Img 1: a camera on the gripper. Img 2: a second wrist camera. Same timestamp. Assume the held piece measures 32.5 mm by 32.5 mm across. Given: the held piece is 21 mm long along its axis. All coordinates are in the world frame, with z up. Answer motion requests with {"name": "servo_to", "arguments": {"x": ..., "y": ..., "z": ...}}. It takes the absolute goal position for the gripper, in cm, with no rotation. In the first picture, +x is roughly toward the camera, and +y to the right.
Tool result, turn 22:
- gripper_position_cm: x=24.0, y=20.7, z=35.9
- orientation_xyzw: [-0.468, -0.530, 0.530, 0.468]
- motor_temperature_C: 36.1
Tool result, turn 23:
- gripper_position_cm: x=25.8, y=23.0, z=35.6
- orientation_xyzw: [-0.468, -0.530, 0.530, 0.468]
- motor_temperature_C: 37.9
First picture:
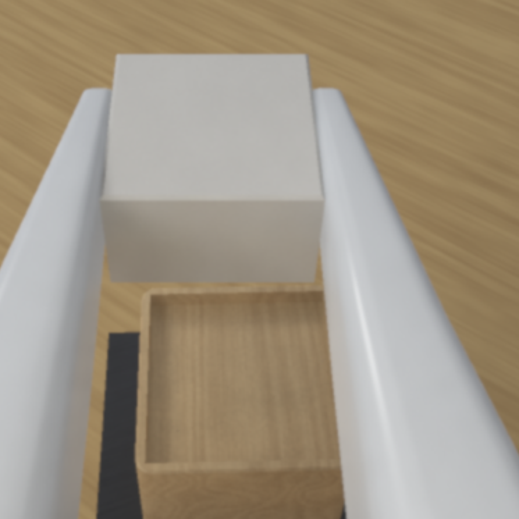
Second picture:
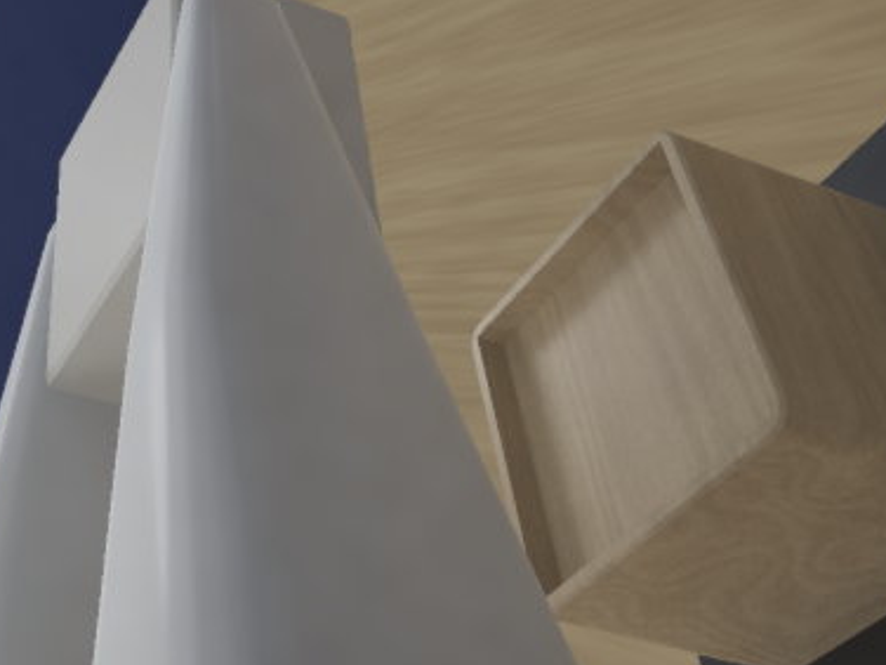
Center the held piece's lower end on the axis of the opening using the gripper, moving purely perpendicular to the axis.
{"name": "servo_to", "arguments": {"x": 27.0, "y": 23.7, "z": 35.6}}
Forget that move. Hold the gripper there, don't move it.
{"name": "servo_to", "arguments": {"x": 25.8, "y": 23.0, "z": 35.6}}
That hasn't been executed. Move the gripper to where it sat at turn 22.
{"name": "servo_to", "arguments": {"x": 24.0, "y": 20.7, "z": 35.9}}
